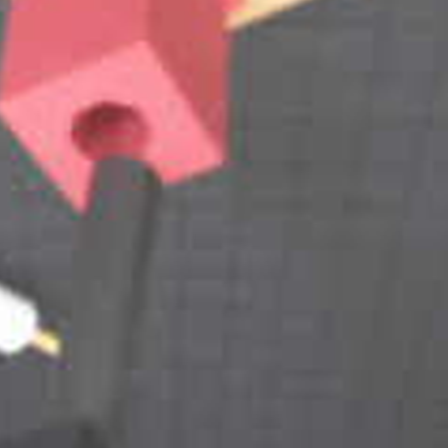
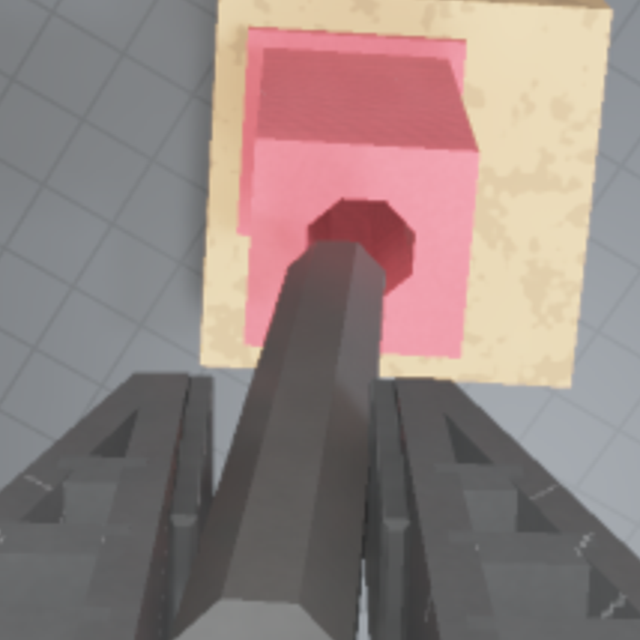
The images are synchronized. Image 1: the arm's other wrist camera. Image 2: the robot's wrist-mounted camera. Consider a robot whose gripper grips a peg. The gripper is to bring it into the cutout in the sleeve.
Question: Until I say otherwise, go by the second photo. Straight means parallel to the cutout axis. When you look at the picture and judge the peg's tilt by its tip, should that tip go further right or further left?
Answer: The tip should go further left.
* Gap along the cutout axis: 6.5 mm
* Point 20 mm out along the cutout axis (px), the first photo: (99, 248)
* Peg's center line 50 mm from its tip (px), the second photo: (290, 519)
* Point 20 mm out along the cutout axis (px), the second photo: (368, 342)
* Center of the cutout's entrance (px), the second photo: (359, 250)
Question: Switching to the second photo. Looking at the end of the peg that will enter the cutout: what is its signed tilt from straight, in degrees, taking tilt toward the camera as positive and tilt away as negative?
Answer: -8°
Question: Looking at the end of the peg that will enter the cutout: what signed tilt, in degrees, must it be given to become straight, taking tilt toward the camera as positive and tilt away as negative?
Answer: 8°
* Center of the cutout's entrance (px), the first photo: (110, 134)
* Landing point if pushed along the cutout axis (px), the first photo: (128, 143)
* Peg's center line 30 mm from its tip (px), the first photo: (91, 381)
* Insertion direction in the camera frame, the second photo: [0.01, -0.22, 0.97]
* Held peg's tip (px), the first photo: (125, 178)
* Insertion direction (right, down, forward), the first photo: [0.09, -0.84, 0.53]
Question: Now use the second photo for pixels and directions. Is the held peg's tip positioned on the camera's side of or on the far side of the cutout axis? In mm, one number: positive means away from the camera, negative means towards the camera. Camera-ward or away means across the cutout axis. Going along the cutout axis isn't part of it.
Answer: 1.0
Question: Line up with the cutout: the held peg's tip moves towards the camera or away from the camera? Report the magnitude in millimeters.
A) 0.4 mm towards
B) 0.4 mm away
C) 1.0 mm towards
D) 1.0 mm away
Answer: C
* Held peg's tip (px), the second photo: (335, 289)
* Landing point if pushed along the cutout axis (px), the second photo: (334, 261)
